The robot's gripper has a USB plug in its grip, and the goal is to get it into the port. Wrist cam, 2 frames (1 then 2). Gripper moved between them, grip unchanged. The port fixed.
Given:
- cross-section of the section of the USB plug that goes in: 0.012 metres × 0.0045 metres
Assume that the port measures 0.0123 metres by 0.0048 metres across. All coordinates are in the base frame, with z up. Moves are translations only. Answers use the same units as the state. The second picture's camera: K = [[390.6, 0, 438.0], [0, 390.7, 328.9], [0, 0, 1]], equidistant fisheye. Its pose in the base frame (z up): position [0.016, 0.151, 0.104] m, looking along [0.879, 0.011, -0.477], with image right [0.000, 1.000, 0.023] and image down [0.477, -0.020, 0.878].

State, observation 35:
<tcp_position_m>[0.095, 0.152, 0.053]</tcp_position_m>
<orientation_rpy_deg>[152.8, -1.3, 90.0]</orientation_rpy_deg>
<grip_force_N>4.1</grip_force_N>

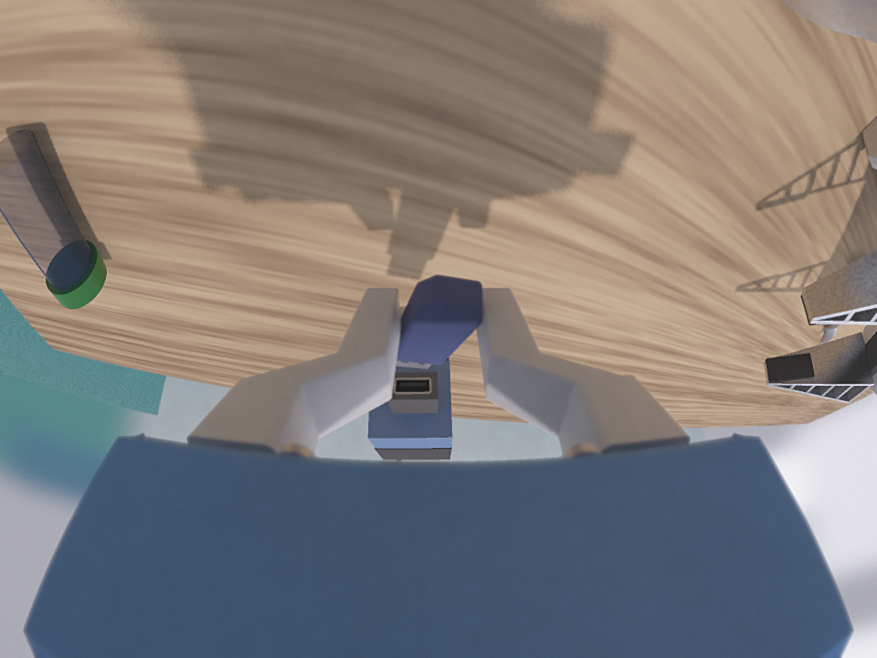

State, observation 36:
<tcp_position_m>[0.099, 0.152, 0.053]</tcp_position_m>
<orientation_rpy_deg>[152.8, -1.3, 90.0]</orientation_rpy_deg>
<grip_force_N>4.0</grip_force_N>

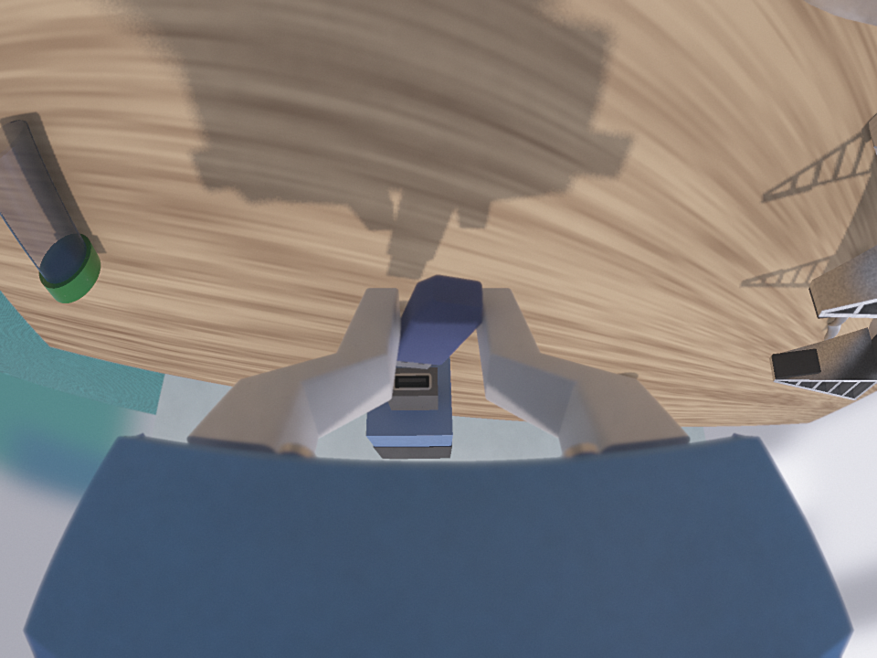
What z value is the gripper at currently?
0.053 m
